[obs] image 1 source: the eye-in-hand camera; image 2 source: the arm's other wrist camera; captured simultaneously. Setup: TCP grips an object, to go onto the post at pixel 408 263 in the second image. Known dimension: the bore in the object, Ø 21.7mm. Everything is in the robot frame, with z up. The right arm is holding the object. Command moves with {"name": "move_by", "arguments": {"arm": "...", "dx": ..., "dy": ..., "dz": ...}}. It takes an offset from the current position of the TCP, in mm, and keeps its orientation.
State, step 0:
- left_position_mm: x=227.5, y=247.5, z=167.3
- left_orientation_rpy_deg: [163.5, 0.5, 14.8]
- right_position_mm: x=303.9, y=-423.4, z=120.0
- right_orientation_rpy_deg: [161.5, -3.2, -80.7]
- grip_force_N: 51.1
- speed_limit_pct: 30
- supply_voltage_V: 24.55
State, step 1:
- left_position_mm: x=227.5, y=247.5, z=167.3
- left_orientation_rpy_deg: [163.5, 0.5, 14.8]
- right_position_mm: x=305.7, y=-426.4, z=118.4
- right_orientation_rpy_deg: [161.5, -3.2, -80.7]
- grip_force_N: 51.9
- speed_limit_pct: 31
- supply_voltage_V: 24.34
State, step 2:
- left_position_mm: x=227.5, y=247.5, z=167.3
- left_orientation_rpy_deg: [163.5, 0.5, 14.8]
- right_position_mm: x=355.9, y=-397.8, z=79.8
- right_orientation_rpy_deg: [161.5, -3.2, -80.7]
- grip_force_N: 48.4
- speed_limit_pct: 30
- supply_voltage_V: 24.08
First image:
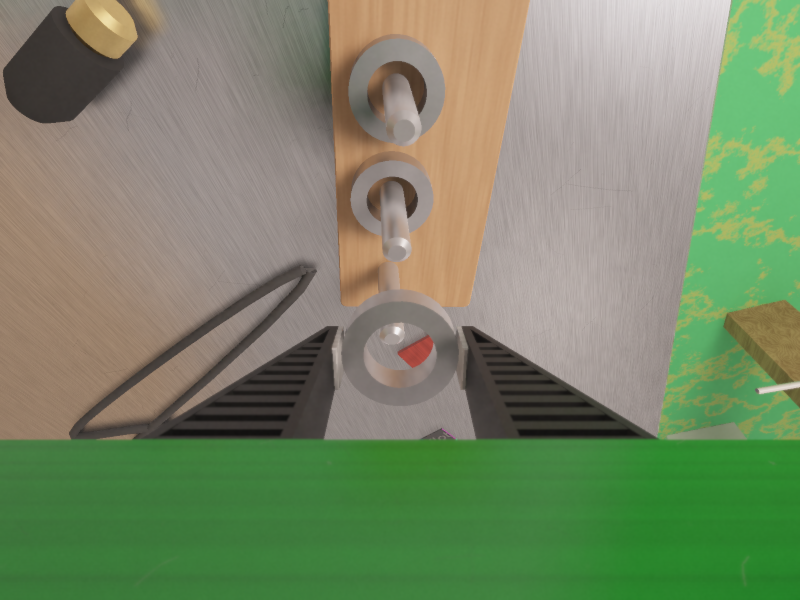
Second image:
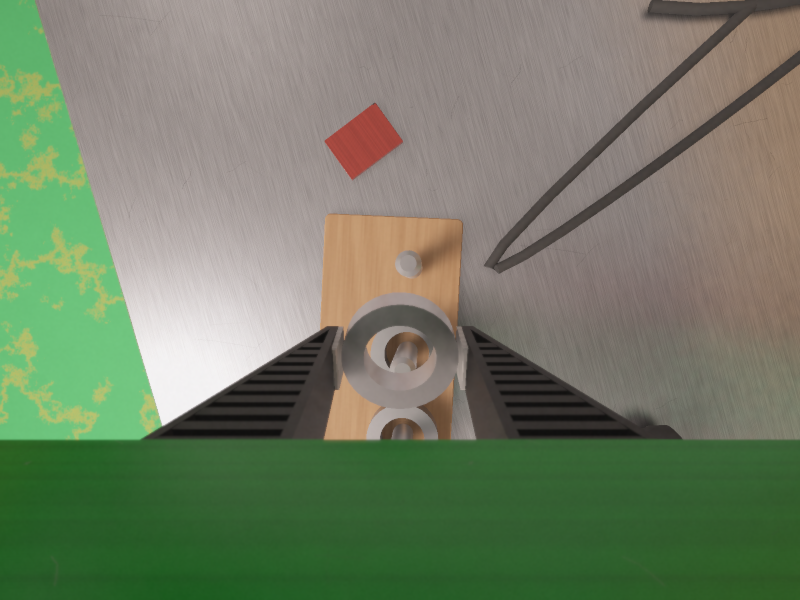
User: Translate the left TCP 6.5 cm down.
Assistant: {"name": "move_by", "arguments": {"arm": "left", "dx": 0.0, "dy": 0.0, "dz": -65.0}}
